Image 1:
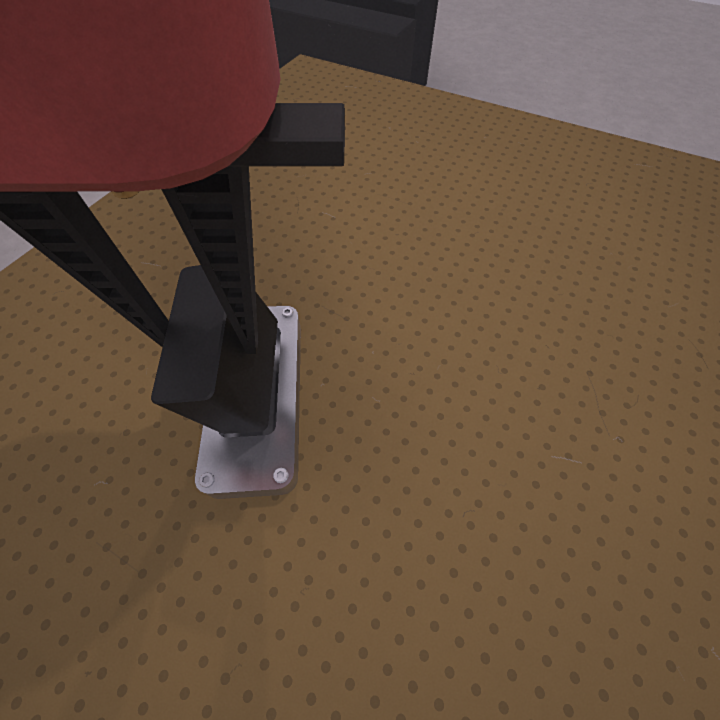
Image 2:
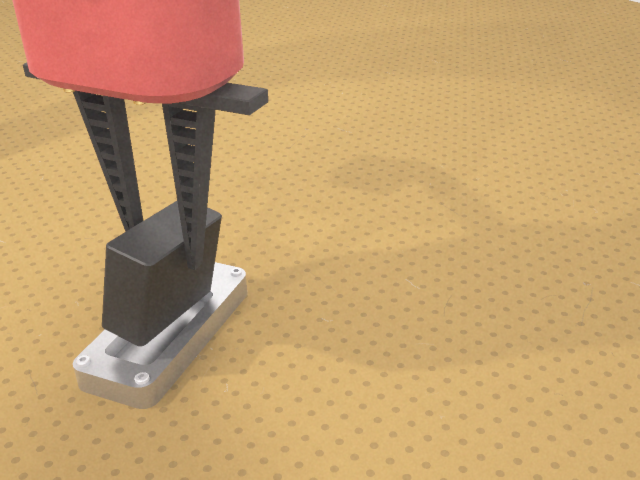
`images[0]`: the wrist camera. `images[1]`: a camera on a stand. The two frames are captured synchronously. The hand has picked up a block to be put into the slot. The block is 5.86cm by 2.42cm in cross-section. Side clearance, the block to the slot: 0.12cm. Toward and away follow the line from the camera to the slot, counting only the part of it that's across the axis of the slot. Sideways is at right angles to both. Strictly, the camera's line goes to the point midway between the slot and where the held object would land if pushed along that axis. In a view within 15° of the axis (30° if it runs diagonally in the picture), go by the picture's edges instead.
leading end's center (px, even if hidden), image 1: x=250, y=372
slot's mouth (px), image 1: x=251, y=377
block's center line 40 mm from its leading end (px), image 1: x=202, y=333
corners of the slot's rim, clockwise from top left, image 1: x=231, y=328, x=281, y=325, x=275, y=434, x=217, y=438
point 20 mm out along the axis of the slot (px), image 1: x=240, y=356
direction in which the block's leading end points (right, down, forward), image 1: [0.20, 0.41, 0.89]
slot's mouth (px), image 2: x=161, y=321
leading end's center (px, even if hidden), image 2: x=159, y=307
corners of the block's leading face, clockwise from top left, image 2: x=100, y=327, x=174, y=272, x=211, y=290, x=141, y=348
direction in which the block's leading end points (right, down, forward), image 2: [-0.20, 0.83, 0.52]
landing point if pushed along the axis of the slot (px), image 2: x=161, y=319
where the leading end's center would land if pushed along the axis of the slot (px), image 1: x=253, y=379

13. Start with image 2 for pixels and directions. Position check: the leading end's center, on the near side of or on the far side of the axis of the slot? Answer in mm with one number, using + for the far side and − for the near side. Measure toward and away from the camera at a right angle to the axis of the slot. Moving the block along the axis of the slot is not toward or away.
1.6

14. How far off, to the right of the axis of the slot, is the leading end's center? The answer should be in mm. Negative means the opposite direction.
-0.1

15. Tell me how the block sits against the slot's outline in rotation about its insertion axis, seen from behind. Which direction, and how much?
Clockwise, 4 degrees

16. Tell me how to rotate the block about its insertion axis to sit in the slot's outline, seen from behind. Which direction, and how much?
Counterclockwise, 4 degrees

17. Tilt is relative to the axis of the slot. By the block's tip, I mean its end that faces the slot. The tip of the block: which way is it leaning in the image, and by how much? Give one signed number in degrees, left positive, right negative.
12°

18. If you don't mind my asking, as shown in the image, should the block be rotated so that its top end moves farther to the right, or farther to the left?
Its top end should move 12° farther to the left.

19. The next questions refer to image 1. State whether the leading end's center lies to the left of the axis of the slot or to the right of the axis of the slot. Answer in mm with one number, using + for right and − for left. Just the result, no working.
0.4
